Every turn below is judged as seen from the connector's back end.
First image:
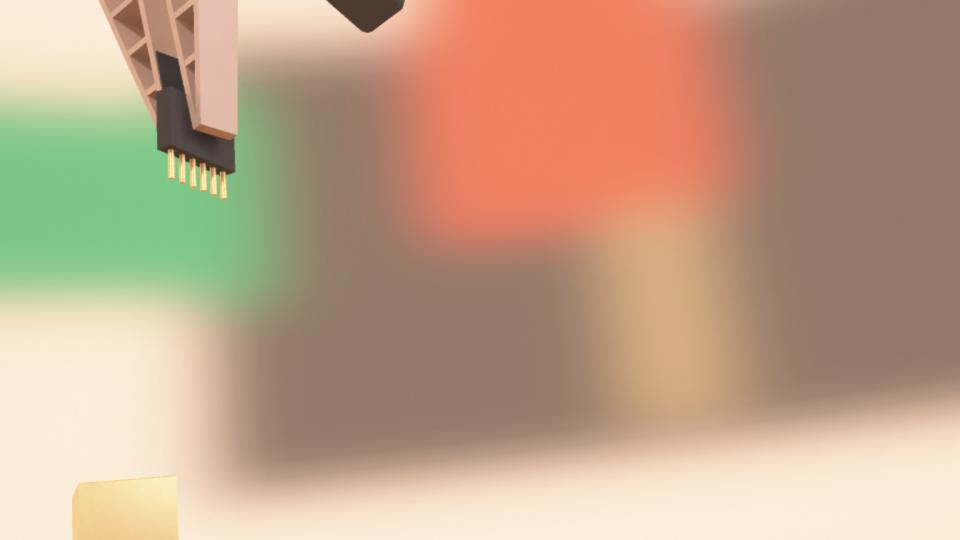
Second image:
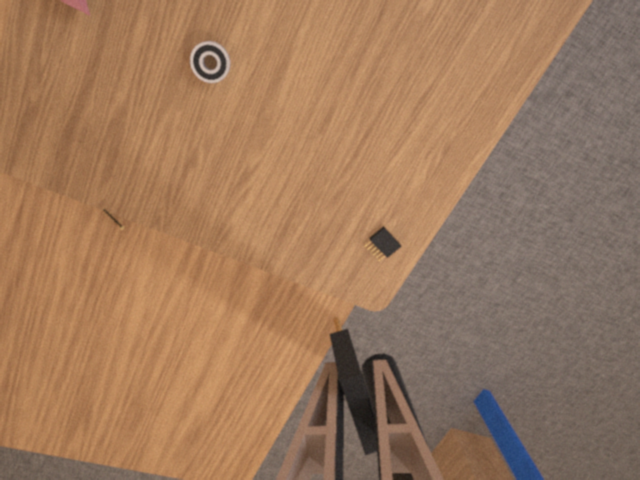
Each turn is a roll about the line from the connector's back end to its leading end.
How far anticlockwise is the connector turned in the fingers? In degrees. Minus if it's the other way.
+9
